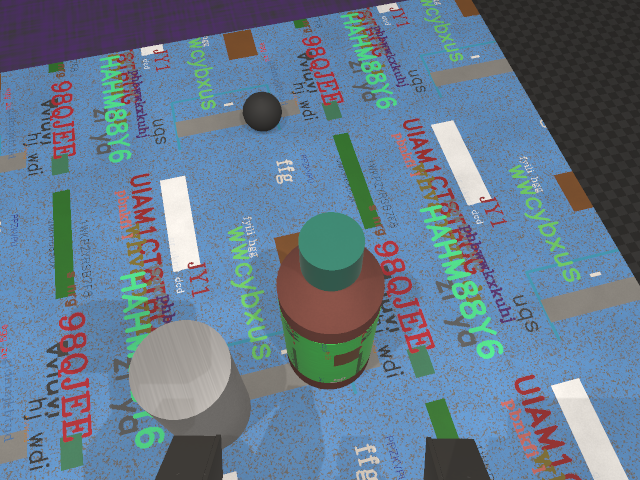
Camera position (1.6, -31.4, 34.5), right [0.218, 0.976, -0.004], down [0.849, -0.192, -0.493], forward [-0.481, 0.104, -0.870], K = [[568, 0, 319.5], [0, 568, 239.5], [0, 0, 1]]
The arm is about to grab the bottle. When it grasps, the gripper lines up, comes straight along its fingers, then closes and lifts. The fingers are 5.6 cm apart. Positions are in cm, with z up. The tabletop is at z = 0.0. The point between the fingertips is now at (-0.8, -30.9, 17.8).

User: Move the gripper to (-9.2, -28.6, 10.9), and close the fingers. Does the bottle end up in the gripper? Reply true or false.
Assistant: true

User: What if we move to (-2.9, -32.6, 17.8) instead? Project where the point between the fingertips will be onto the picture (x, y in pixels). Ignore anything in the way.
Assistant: (249, 396)

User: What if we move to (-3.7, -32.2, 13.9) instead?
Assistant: (270, 400)

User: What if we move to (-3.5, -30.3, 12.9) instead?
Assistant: (320, 399)

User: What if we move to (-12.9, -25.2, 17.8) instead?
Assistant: (397, 102)

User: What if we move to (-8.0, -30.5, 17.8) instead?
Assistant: (287, 234)

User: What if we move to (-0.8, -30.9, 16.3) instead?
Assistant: (323, 465)

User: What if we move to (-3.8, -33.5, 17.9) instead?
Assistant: (214, 370)
